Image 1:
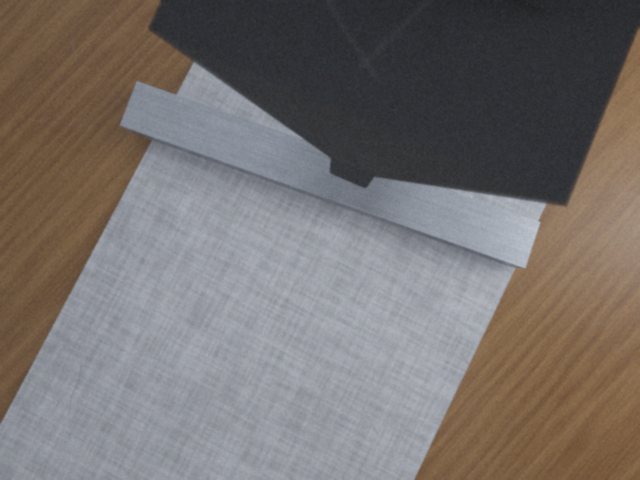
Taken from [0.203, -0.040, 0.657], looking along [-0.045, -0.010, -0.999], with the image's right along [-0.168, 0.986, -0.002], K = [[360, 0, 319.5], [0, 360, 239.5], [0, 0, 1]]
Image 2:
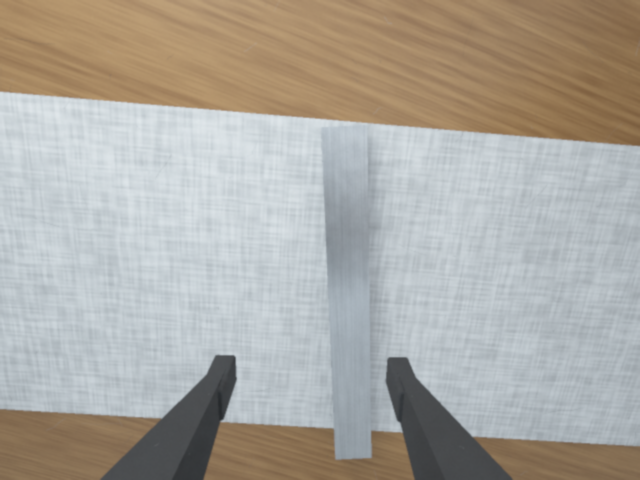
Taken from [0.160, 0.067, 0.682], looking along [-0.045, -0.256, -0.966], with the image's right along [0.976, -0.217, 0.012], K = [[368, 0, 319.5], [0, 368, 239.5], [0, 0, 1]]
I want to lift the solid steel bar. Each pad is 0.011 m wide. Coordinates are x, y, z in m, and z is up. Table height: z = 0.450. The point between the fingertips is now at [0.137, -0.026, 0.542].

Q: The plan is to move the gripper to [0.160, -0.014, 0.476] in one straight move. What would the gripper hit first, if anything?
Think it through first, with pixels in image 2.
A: Path of the gripper's tip: [311, 369] to [346, 277]
Height above the table: 0.092 m to 0.026 m
Nothing is in the way.
Answer: Nothing
